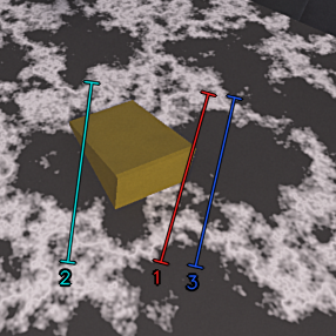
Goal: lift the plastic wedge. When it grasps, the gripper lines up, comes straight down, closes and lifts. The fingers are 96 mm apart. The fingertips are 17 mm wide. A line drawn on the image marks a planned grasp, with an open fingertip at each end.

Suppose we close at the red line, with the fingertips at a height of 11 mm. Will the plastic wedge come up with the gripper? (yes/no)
no
